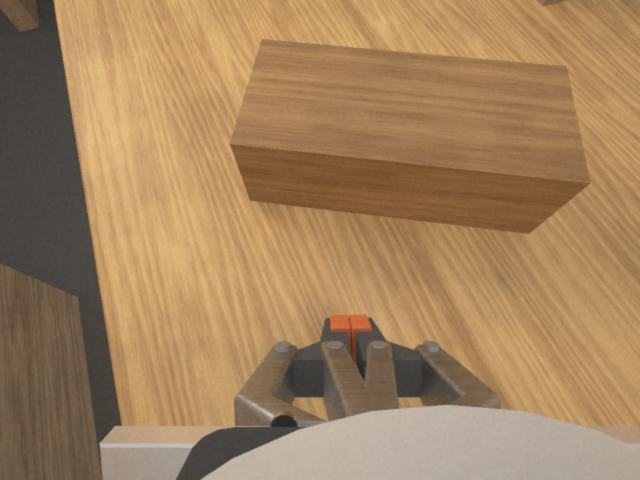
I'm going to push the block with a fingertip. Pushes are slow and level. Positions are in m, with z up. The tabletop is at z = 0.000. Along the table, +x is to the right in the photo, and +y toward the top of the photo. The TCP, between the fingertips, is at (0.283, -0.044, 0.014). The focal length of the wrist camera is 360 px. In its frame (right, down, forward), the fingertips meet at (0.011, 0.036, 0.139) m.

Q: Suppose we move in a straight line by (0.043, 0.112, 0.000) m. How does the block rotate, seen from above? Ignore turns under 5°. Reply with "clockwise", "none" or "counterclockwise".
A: counterclockwise
